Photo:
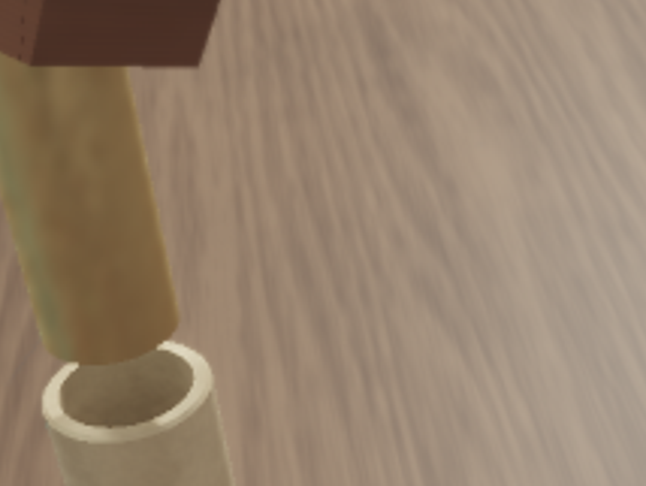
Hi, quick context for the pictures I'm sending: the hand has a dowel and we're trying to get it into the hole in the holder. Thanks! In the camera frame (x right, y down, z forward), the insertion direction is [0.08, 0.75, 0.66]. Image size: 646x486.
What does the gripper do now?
It's lined up and straight, so push it straight in.
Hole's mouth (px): (126, 386)
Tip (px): (110, 325)
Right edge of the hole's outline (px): (193, 370)
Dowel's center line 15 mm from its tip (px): (71, 166)
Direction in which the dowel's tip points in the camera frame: [0.07, 0.75, 0.65]
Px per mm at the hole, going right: 11.4
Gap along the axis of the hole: 6.4 mm
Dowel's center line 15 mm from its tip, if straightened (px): (70, 167)
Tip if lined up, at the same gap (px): (110, 325)
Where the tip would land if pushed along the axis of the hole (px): (126, 385)
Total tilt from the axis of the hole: 0°
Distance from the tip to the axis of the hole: 0.0 mm
